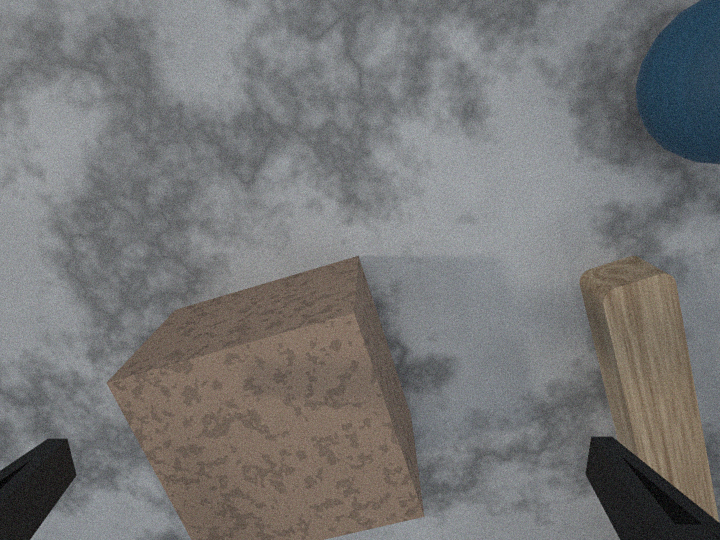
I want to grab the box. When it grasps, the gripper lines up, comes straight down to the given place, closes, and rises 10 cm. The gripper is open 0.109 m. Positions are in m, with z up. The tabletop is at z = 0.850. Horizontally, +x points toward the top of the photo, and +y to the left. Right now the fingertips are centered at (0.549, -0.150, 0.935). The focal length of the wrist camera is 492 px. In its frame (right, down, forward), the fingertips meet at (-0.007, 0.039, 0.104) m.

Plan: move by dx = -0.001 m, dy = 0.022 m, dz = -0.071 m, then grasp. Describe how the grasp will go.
It's held firmly, and lifts cleanly.
